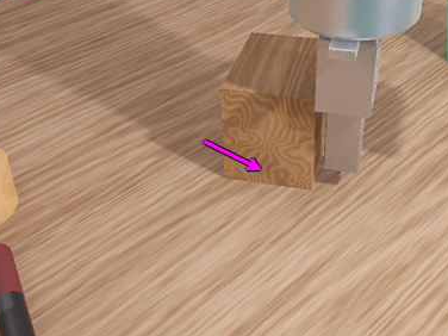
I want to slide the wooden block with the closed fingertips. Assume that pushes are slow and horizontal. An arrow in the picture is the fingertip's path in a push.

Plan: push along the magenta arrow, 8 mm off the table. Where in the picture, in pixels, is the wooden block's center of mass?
[280, 108]

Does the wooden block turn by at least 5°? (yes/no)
yes
